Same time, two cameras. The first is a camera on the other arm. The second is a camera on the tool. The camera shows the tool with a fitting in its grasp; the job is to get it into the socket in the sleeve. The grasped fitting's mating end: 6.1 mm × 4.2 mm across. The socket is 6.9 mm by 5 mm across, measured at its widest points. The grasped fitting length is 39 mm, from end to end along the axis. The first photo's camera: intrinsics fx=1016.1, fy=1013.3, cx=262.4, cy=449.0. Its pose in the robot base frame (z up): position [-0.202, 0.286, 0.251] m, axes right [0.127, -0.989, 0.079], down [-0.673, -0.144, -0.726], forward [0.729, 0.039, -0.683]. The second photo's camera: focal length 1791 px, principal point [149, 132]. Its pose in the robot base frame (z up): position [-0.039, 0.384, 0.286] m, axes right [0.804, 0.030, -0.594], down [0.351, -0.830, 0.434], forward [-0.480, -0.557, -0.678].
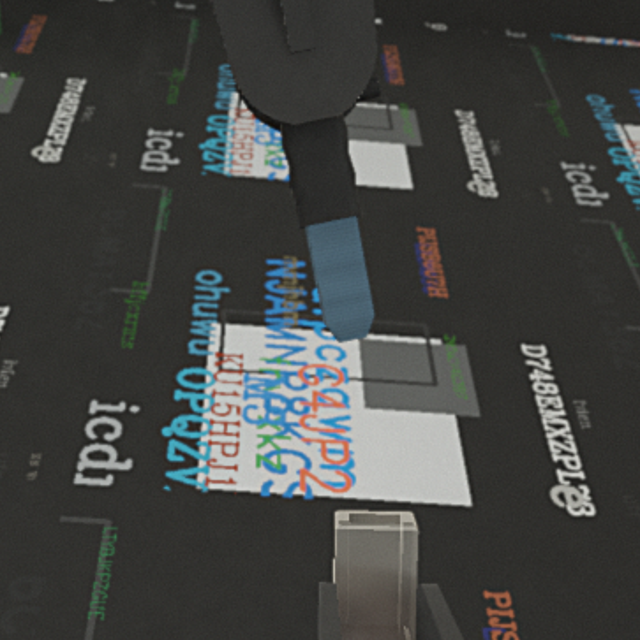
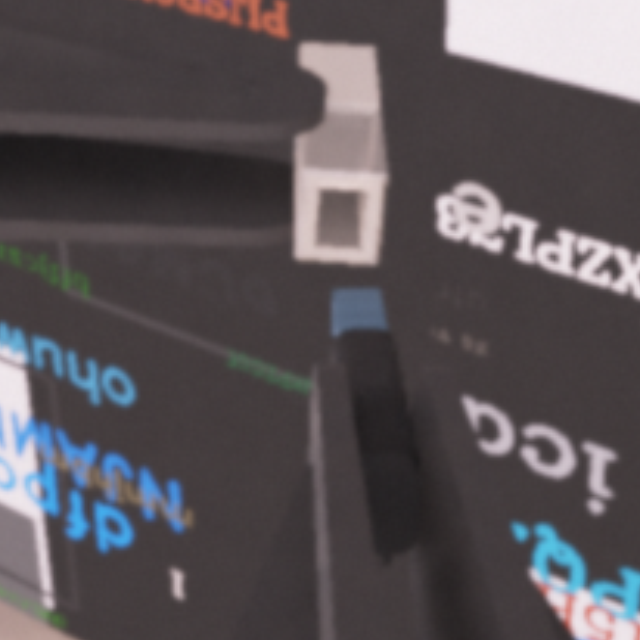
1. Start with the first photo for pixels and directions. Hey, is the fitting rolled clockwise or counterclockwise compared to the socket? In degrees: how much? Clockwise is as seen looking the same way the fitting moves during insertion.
counterclockwise, 6 degrees
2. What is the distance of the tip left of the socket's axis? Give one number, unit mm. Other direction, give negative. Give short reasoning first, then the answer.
Tip at [352, 339], socket at [375, 518]
Gap along the axis ≈ 23.6 mm
Pushed straight in, it lands at [348, 517]
Its miss has a component of 26.7 px left
Scale that way ≈ 7.58 px/mm
Offset = 26.7 / 7.58 = 3.5 mm
=> 3.5
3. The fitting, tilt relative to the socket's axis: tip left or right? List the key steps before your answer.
Tip at [352, 339]
20 mm back along its center line: [322, 183]
If it were straight, that would be at [355, 179]
The difference has a component of 32.4 px left
At about 8.01 px/mm, that's 32.4 / 8.01 = 4.0 mm
Its tail end leans asin(4.0 / 20) = 12° that way, so its tip points right
=> right
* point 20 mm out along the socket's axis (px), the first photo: [379, 367]
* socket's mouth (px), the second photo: [340, 218]
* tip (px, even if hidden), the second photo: [355, 311]
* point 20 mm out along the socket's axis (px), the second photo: [346, 323]
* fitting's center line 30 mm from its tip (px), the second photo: [375, 452]
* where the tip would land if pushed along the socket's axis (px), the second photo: [347, 188]
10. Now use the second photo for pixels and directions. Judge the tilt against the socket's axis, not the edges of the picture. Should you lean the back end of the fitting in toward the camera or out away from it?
away
